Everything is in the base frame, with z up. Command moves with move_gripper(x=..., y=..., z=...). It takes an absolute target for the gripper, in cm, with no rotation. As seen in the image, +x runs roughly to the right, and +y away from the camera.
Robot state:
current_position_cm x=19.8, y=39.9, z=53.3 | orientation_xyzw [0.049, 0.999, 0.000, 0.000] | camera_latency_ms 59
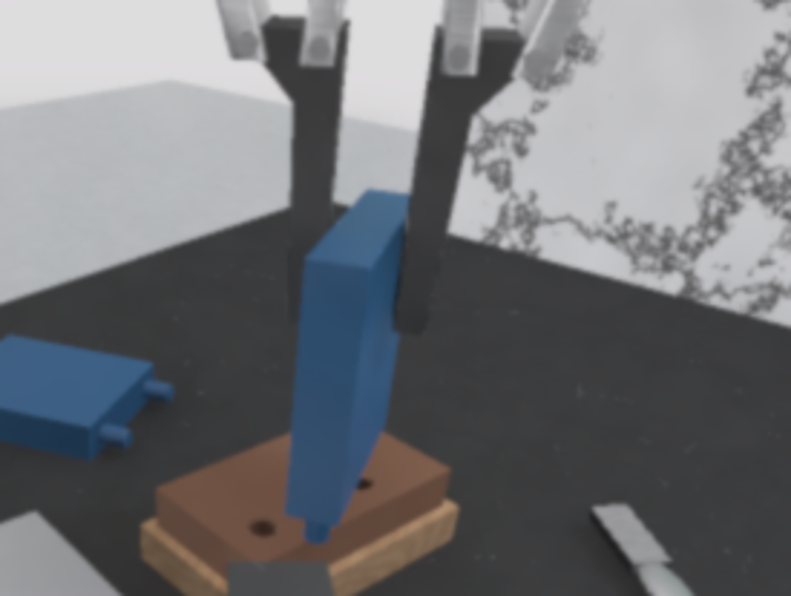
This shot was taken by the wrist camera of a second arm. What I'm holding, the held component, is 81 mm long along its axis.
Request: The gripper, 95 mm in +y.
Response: move_gripper(x=19.8, y=49.4, z=53.3)
